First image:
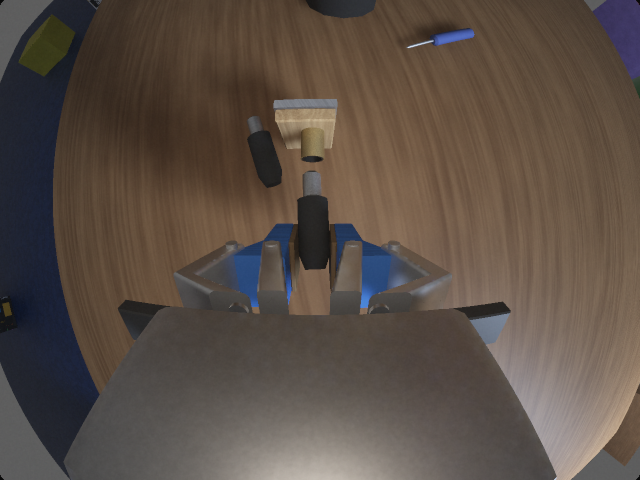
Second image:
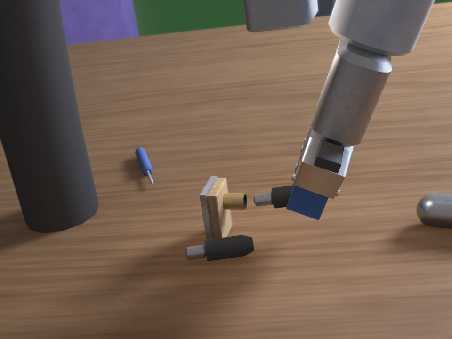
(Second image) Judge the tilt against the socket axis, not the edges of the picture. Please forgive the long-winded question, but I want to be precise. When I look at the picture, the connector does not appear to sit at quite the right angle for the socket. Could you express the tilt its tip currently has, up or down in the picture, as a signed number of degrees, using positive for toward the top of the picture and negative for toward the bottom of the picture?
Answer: -8°
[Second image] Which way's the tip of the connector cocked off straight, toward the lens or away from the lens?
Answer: Away
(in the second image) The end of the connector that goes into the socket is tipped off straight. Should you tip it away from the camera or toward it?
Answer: toward
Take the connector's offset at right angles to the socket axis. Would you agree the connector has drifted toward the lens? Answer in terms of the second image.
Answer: Yes
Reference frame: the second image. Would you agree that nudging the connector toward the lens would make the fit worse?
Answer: Yes
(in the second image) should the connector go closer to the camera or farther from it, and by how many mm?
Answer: farther from the camera, 0.9 mm
